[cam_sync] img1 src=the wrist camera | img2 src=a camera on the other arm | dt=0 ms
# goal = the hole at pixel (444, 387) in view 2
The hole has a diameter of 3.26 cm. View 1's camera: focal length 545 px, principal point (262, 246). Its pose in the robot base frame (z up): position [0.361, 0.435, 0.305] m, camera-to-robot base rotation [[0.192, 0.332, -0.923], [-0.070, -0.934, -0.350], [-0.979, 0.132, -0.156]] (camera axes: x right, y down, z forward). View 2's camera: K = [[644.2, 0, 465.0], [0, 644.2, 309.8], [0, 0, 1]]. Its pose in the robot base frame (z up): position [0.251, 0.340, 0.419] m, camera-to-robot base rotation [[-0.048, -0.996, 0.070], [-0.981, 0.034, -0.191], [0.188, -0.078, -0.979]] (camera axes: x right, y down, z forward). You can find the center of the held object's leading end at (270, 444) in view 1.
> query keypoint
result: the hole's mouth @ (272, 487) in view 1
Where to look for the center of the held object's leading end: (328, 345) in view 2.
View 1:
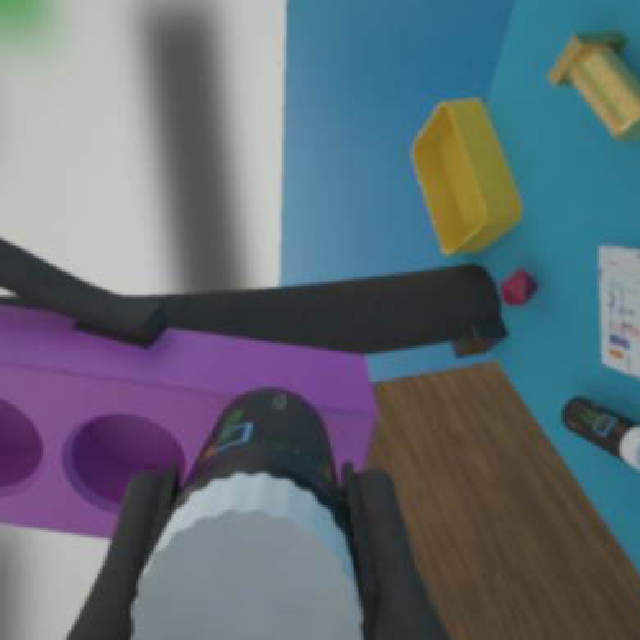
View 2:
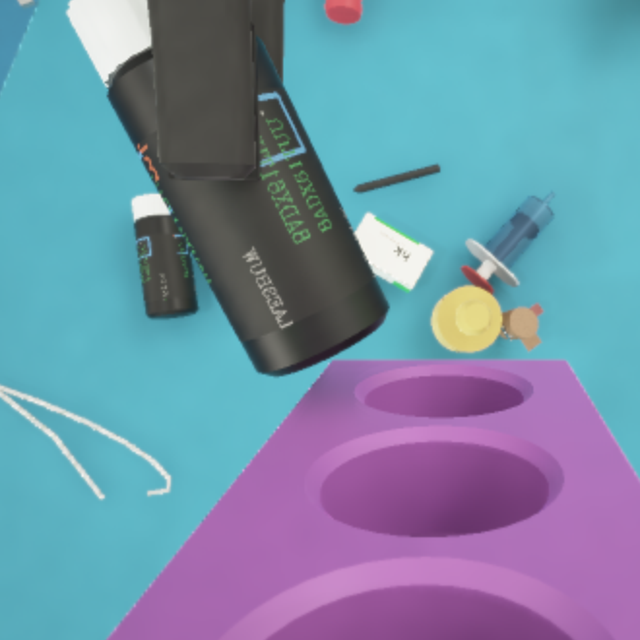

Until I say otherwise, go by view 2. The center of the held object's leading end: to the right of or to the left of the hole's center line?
Left
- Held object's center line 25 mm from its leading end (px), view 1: (265, 482)
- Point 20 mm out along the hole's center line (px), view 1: (268, 551)
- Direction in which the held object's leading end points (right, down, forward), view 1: [0.06, 0.06, 1.00]
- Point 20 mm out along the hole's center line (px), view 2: (443, 291)
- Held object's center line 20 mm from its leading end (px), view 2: (281, 253)
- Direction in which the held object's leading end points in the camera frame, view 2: [0.40, 0.89, 0.21]
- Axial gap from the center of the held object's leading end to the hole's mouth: 9.5 mm
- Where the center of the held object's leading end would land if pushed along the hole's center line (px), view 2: (330, 391)
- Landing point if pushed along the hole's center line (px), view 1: (272, 418)
